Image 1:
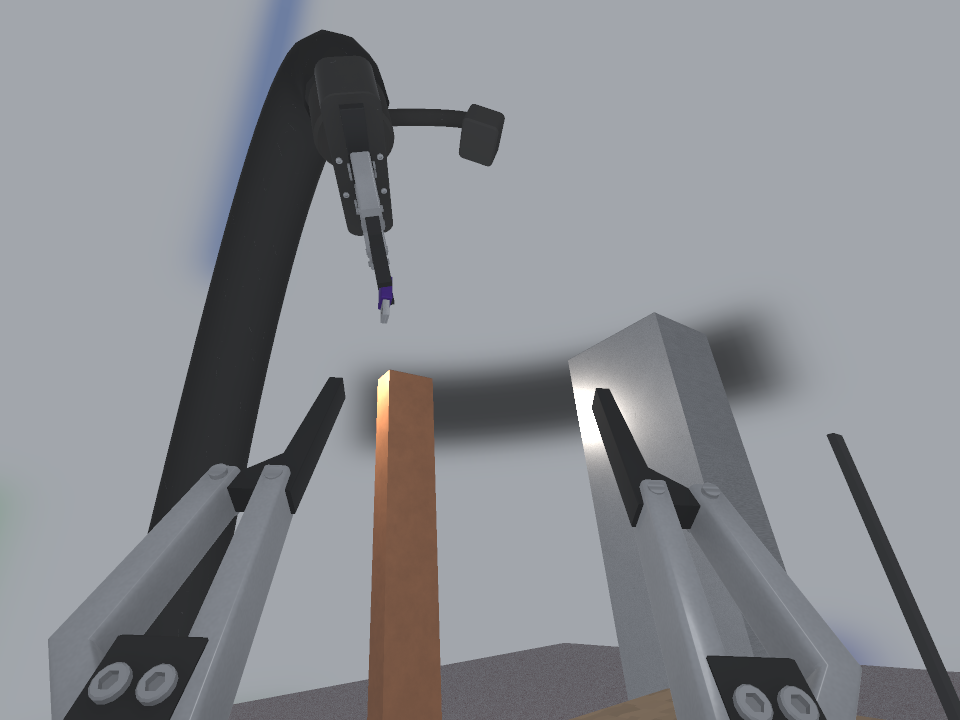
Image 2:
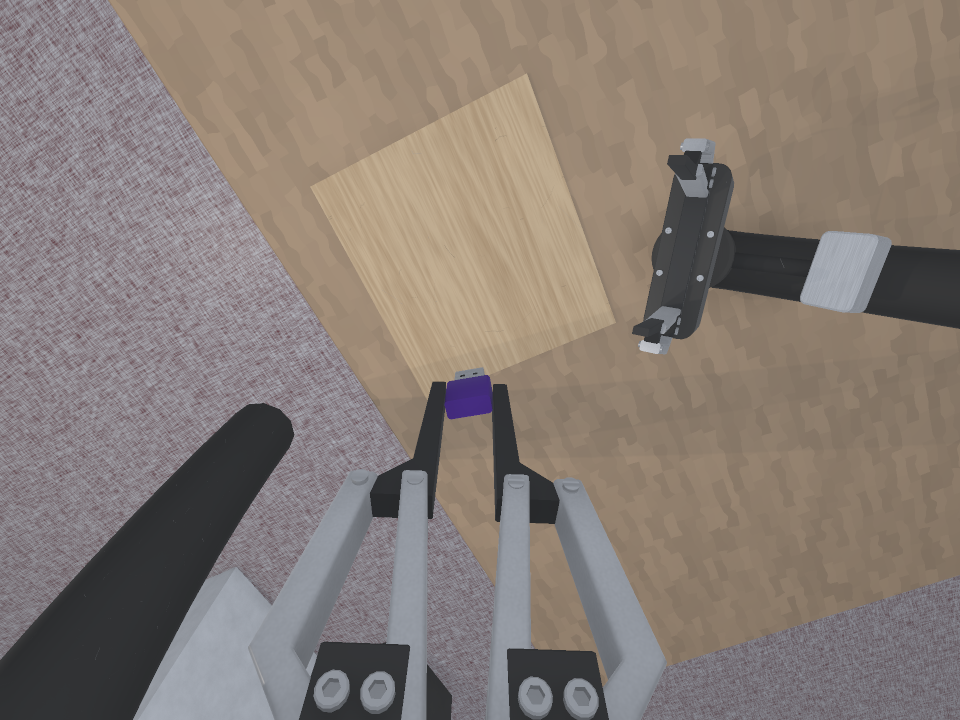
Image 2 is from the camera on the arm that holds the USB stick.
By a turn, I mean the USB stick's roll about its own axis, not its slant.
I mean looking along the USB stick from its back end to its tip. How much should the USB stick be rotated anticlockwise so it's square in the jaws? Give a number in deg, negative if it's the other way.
-13
